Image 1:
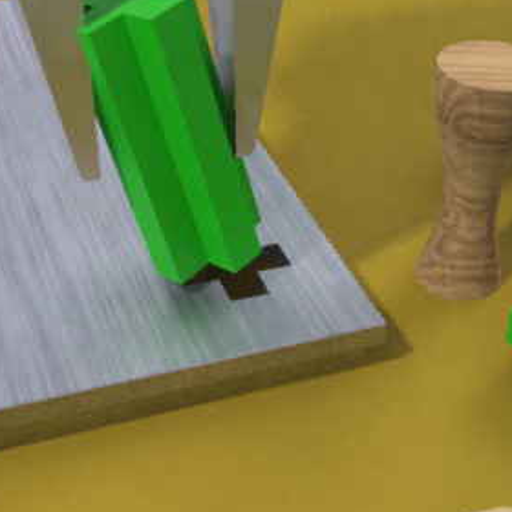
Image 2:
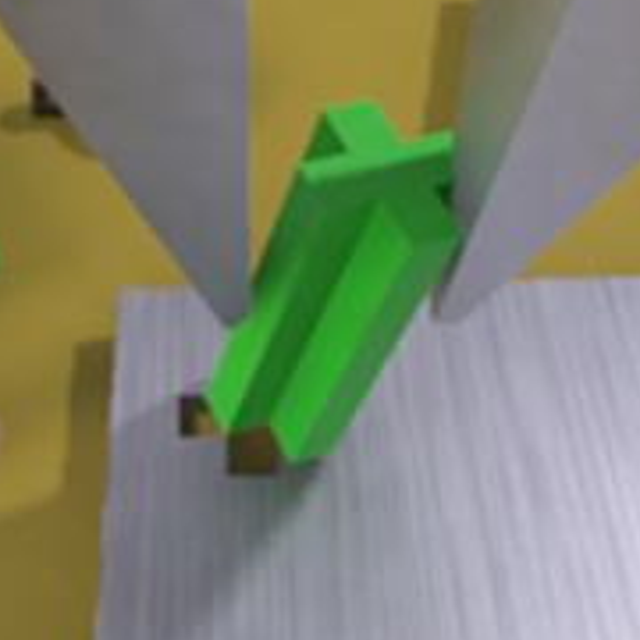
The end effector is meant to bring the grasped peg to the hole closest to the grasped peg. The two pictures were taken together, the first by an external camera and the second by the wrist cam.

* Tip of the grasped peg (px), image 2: x=279, y=395
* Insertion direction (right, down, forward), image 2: [0.03, 0.67, 0.74]
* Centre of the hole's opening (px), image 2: x=251, y=413
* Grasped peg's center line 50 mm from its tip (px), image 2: x=381, y=189
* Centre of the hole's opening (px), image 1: x=231, y=264

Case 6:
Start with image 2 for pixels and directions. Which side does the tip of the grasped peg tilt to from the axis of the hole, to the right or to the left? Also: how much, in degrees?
Left, 15 degrees
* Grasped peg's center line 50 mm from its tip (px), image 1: x=132, y=19
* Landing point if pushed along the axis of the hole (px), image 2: x=279, y=414
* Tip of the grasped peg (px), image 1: x=210, y=246

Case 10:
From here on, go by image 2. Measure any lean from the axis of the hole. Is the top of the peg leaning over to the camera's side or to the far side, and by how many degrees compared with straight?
To the camera's side, 5 degrees.
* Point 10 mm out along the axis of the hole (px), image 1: x=231, y=224
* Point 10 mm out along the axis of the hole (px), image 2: x=250, y=375
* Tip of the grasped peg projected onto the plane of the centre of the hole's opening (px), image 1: x=210, y=267

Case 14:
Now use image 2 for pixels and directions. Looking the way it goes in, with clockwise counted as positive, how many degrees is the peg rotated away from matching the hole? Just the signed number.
-26

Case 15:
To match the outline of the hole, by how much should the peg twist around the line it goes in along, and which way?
Clockwise, 26°.
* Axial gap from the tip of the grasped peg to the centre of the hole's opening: 5 mm

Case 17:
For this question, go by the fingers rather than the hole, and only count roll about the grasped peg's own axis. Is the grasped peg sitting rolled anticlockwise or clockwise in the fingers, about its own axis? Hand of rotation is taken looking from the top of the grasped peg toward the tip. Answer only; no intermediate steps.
Anticlockwise
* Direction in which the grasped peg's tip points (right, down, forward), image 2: [-0.22, 0.59, 0.78]

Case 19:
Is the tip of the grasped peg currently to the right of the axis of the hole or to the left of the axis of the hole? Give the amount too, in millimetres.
Right, 5 mm
